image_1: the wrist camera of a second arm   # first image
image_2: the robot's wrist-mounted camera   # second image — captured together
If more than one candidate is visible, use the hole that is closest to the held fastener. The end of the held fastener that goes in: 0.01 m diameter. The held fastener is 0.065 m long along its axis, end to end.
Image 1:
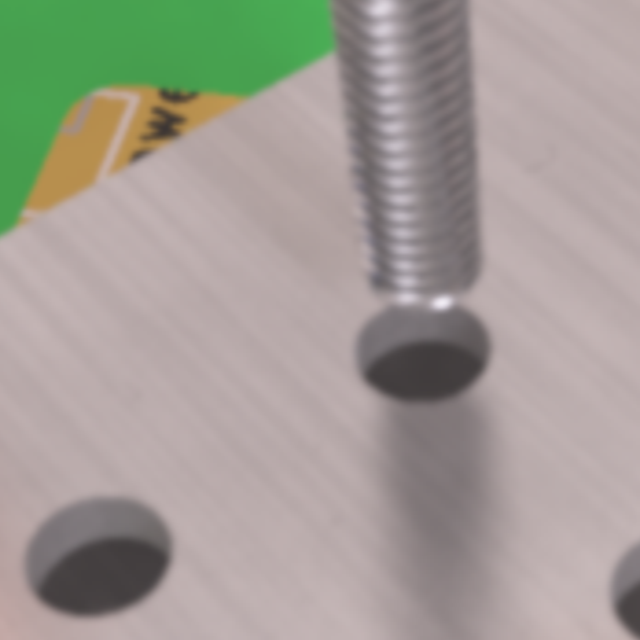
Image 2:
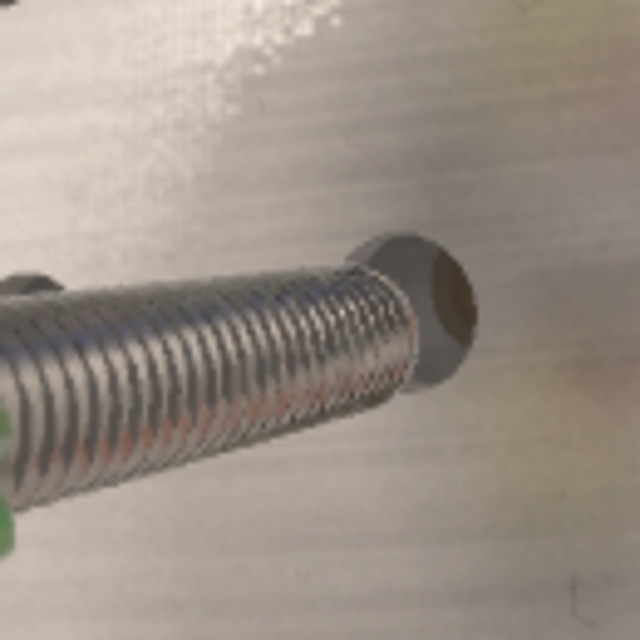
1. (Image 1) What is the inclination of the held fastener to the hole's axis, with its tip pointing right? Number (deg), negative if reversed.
0

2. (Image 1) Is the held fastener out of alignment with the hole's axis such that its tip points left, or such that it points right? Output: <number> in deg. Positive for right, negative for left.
0

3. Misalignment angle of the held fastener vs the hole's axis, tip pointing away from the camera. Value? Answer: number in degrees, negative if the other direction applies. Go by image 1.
+2
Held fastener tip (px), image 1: (422, 266)
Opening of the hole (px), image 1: (422, 349)
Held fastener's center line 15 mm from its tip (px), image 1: (411, 135)
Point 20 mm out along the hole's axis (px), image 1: (408, 177)
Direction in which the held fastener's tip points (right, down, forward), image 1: [0.02, 0.62, 0.78]
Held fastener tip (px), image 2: (354, 337)
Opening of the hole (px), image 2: (401, 313)
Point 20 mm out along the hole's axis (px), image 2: (288, 343)
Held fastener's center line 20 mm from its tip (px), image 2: (212, 365)
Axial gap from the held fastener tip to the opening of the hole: 10 mm
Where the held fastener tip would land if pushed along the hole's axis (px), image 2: (403, 323)
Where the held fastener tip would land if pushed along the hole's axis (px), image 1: (428, 345)

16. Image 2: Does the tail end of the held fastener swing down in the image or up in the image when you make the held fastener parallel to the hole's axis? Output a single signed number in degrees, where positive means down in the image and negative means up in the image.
+2
